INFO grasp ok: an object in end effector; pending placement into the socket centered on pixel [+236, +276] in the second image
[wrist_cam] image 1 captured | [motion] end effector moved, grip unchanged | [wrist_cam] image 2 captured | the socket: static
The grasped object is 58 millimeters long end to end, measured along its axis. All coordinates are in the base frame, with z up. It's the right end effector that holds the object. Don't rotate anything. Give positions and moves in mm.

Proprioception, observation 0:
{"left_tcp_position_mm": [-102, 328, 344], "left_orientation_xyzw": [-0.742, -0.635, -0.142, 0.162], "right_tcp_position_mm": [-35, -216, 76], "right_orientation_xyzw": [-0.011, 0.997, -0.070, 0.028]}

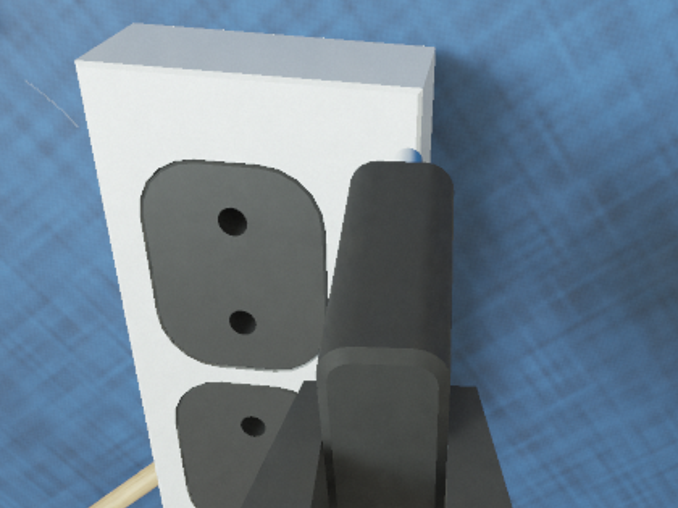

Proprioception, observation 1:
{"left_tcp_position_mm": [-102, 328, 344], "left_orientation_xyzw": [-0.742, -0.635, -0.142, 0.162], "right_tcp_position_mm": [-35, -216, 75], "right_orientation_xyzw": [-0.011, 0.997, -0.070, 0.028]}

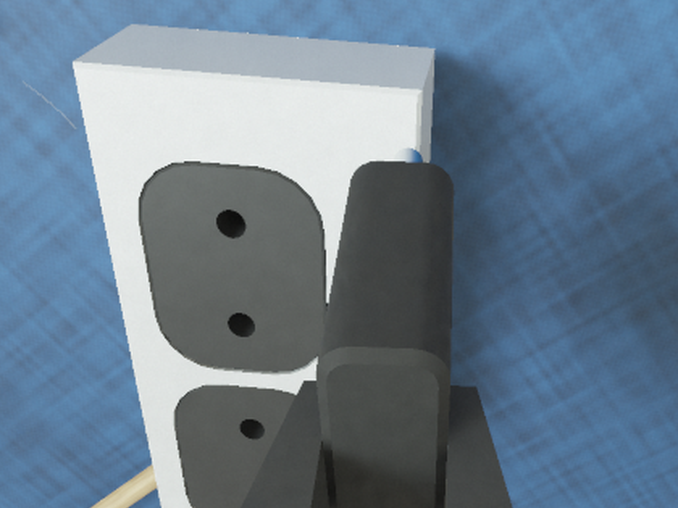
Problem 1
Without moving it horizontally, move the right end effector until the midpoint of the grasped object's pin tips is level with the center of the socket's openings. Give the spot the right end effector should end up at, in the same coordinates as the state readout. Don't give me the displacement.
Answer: [-35, -216, 71]
